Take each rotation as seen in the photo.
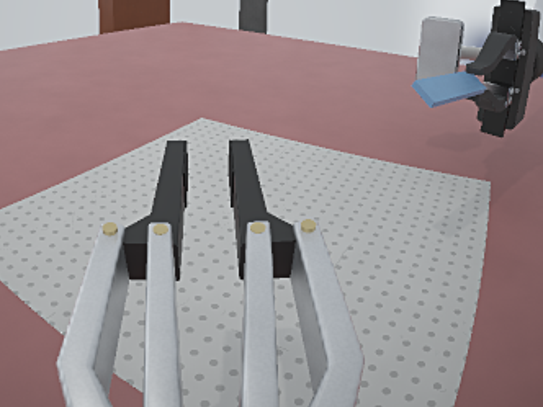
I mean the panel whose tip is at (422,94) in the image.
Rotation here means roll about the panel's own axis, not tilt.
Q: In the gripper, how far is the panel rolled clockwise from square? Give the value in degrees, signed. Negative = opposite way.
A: 30
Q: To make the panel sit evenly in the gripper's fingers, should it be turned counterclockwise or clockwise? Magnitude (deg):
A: counterclockwise, 30°
